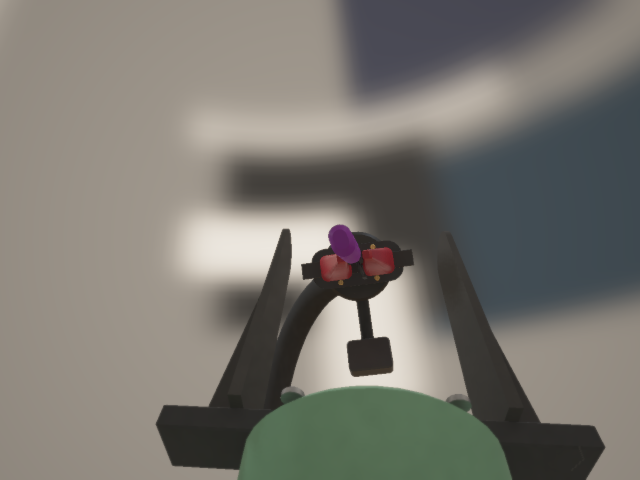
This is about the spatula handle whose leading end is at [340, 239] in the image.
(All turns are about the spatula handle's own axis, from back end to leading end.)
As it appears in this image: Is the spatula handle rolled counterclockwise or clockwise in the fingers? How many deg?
counterclockwise, 14.6 degrees
